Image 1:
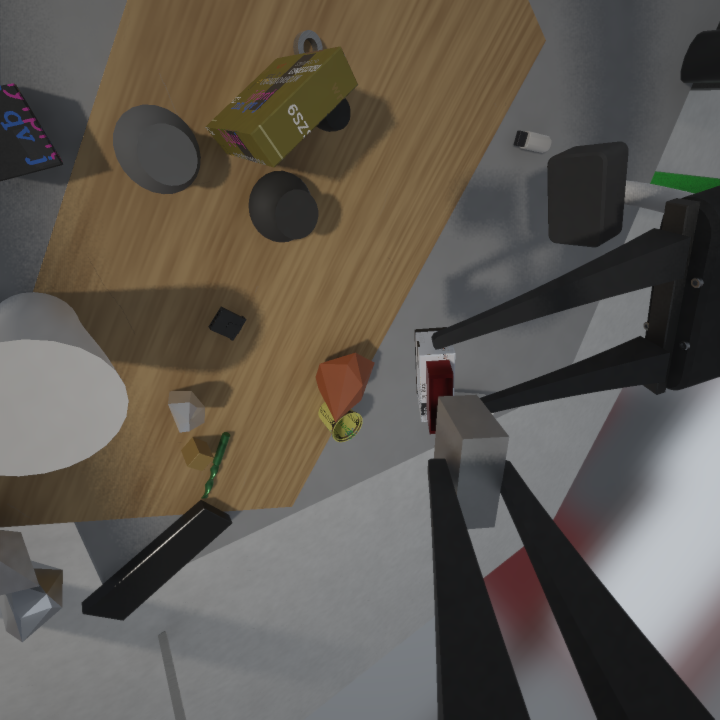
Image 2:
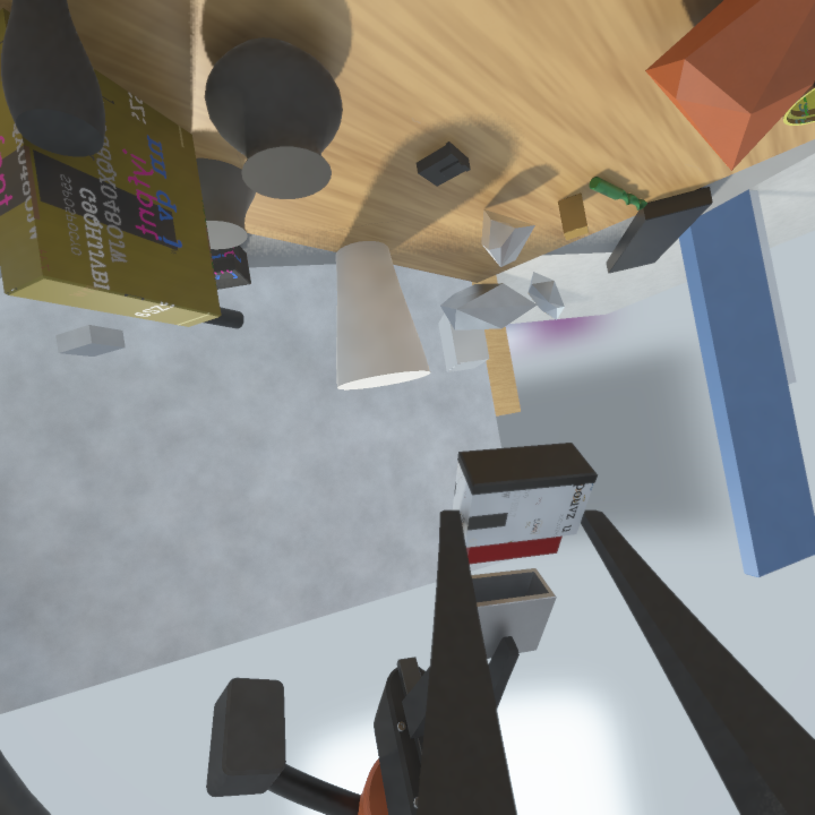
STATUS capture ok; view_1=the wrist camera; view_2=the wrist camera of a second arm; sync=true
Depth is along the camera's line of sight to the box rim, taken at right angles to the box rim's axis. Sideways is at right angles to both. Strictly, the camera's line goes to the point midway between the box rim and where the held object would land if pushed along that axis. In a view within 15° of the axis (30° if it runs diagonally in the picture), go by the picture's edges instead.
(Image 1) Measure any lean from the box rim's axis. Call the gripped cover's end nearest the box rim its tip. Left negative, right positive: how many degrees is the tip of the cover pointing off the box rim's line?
-9°
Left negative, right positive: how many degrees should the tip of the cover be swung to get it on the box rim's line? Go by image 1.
9°
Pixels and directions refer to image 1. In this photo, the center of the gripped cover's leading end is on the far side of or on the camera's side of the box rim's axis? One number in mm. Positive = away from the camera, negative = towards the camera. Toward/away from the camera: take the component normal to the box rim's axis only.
1
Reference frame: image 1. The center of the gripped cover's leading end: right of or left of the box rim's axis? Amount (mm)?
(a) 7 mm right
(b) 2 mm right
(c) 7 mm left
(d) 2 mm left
b
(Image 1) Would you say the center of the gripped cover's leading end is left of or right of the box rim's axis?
Right
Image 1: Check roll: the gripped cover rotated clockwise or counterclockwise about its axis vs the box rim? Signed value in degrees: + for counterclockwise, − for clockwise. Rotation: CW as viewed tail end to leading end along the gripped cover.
-6
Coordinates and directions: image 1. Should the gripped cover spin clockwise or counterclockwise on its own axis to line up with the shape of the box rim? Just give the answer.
Counterclockwise
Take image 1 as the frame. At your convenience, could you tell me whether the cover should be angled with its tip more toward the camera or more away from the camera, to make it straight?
Toward
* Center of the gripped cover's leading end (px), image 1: (453, 436)
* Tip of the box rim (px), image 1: (440, 405)
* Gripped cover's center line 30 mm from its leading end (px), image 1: (479, 485)
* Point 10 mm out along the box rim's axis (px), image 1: (444, 419)
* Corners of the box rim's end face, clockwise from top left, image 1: (428, 375), (453, 373), (452, 433), (429, 434)
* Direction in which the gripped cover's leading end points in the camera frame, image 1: [-0.09, -0.38, 0.92]
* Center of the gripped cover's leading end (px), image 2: (503, 586)
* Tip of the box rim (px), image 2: (507, 547)
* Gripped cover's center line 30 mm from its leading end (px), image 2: (486, 640)
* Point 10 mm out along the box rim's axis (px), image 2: (503, 564)
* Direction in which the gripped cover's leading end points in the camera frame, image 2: [0.15, -0.91, -0.40]
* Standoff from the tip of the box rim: 20 mm
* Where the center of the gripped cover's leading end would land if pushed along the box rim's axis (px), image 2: (511, 551)
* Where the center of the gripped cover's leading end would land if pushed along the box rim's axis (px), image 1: (446, 406)
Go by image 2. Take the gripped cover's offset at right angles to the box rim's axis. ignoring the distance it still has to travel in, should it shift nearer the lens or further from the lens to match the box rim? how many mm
further from the lens, 2 mm
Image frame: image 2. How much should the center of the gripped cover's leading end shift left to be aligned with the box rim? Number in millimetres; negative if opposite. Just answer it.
2
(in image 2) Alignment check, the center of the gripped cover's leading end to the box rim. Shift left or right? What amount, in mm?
Left, 2 mm
